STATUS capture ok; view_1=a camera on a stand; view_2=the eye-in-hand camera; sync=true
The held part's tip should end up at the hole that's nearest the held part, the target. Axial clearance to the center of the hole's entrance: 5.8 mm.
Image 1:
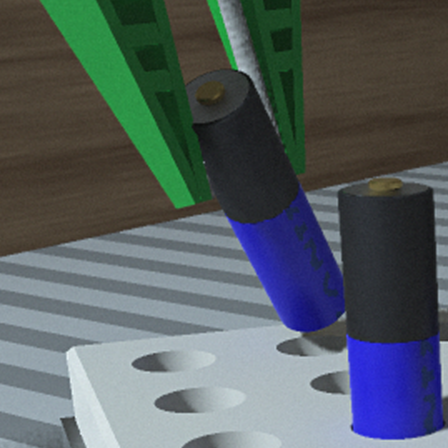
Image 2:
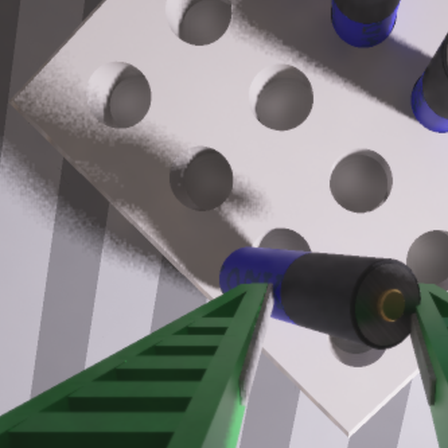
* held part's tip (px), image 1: (315, 305)
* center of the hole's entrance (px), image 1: (316, 345)
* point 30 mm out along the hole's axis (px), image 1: (304, 182)
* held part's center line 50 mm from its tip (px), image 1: (211, 96)
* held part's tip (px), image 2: (247, 278)
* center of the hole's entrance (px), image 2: (281, 259)
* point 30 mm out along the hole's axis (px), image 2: (264, 272)
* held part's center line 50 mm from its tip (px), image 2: (388, 304)
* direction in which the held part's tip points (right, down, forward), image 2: [-0.57, -0.09, 0.82]
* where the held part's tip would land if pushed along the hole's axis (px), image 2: (251, 275)
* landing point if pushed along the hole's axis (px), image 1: (317, 334)
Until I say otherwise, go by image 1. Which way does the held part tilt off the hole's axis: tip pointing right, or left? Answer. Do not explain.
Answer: right
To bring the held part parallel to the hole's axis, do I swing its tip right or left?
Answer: left
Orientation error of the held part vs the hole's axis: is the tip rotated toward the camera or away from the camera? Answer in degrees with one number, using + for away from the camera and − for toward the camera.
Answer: 31
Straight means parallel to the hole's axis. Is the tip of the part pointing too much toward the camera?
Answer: No
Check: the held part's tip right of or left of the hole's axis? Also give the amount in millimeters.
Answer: right, 0.4 mm
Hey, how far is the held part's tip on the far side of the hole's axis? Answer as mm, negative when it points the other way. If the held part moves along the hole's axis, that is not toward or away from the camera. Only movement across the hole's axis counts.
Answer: 8.0
